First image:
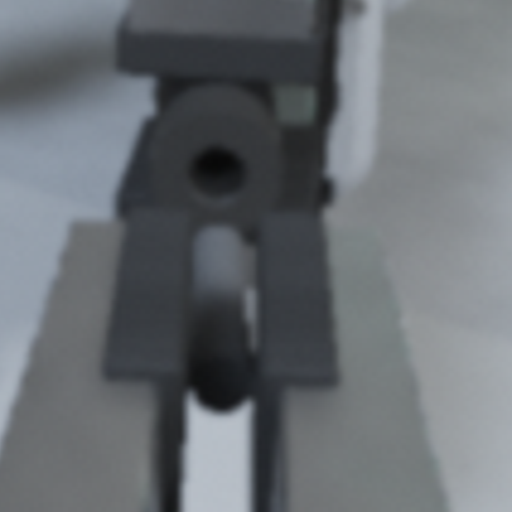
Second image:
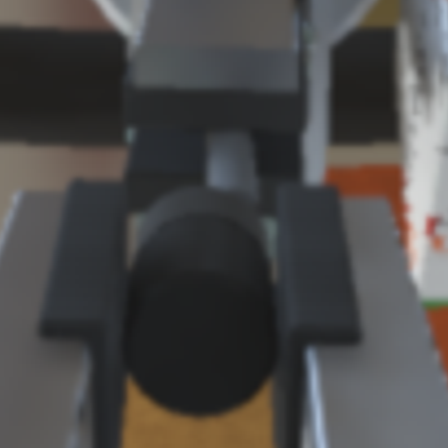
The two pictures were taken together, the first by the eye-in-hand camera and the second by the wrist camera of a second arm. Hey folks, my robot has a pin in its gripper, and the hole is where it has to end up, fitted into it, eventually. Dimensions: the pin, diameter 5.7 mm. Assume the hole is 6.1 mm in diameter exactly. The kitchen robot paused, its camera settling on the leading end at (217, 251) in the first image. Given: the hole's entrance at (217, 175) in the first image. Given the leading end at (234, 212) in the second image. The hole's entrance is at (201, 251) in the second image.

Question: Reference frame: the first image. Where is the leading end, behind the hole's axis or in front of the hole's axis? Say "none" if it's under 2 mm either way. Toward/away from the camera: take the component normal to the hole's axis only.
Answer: Behind
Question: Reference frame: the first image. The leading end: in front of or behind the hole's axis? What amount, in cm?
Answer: Behind, 0.36 cm
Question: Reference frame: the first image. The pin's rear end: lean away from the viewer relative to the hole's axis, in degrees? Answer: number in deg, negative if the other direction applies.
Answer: -0.9
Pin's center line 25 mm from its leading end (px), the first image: (220, 362)
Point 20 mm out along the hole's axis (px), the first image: (219, 250)
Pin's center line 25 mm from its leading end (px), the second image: (229, 145)
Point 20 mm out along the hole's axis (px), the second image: (203, 188)
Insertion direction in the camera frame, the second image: [0.00, 0.21, -0.98]
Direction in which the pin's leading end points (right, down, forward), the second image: [0.01, 0.21, -0.98]
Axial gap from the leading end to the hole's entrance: 1.21 cm
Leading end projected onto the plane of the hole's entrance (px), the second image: (236, 252)
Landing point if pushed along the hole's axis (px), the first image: (216, 206)
